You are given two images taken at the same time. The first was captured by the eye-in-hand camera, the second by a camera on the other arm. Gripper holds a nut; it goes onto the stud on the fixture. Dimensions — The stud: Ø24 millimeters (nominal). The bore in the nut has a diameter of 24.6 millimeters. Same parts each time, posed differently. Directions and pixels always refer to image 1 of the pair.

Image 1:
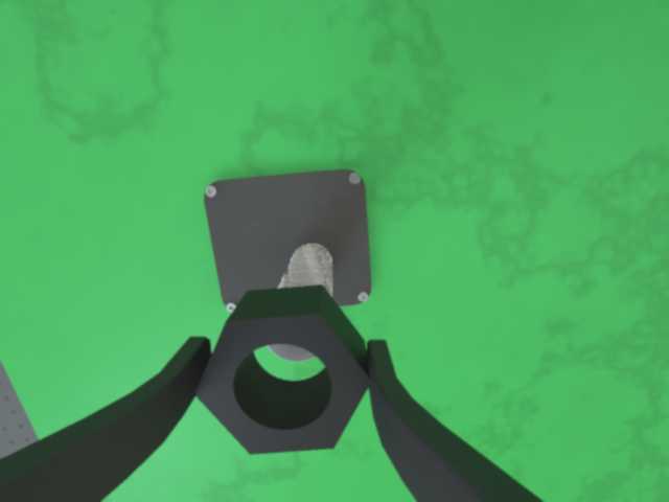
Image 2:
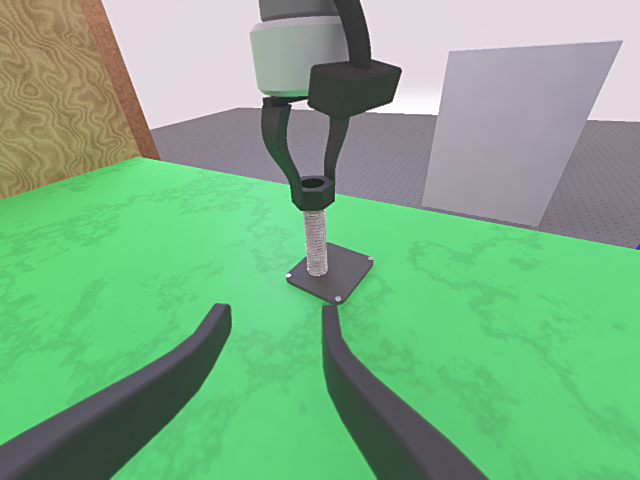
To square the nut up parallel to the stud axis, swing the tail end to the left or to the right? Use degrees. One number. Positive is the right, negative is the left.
0.0

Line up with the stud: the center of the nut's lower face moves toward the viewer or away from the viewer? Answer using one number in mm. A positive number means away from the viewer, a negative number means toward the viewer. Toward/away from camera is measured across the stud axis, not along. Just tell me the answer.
0.0

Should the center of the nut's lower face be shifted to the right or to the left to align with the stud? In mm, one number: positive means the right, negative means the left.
0.0
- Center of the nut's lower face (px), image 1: [292, 345]

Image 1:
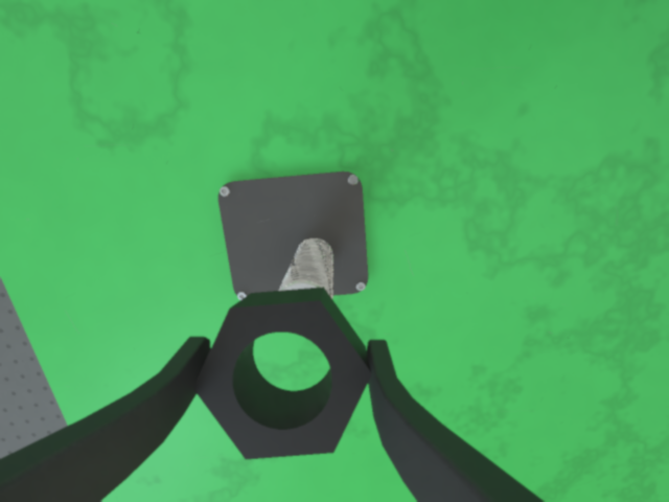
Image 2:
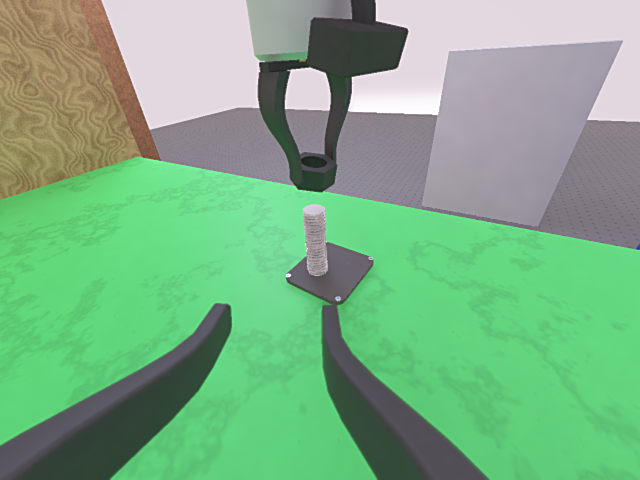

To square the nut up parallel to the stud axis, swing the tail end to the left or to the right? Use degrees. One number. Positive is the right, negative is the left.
+2.9

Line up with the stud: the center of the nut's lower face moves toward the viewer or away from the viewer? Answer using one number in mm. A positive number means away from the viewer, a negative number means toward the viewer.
-0.1
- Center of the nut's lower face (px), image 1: [293, 351]
